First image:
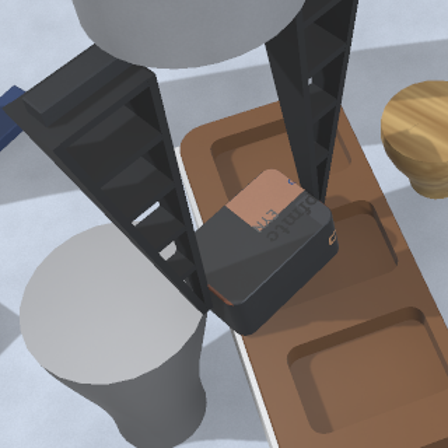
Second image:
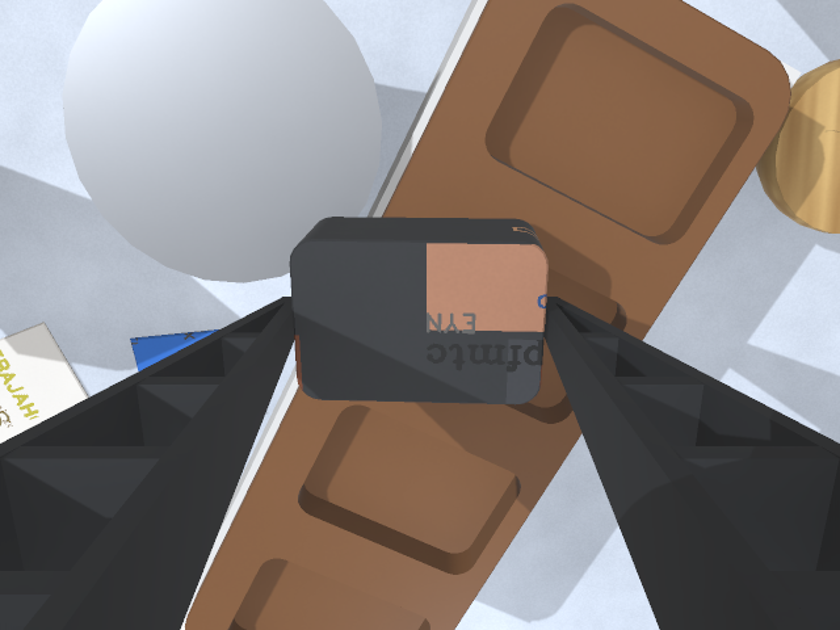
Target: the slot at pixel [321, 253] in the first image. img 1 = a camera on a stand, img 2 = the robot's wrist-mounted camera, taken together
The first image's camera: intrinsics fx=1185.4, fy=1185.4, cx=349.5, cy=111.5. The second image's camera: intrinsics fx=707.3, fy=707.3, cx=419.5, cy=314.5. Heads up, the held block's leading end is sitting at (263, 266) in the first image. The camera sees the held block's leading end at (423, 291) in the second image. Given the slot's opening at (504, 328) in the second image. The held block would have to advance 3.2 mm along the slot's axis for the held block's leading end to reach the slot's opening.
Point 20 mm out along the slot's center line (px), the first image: (315, 220)
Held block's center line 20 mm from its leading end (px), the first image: (253, 235)
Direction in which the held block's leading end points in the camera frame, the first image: [0.11, 0.62, 0.78]
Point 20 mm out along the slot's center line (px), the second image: (515, 362)
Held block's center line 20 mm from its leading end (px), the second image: (418, 323)
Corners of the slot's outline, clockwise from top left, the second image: (442, 214), (635, 311), (559, 430), (375, 344)
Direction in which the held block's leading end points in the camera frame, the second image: [0.05, -0.33, 0.94]
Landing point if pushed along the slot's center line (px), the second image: (423, 287)
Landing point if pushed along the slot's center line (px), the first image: (265, 271)

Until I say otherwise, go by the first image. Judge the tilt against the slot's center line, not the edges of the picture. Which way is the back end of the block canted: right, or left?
It's canted left.

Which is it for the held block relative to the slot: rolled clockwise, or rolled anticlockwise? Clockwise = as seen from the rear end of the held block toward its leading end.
Anticlockwise

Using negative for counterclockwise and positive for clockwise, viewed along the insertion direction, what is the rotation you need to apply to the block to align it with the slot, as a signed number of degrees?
+27°

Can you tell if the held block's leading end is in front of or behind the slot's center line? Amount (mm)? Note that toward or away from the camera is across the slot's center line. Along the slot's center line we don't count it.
In front, 2.6 mm

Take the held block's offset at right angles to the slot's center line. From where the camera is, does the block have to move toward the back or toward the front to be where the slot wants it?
back

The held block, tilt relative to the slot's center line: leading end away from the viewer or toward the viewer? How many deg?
Away, 2°

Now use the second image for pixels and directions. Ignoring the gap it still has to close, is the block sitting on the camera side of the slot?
Yes

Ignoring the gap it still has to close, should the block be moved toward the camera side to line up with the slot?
No
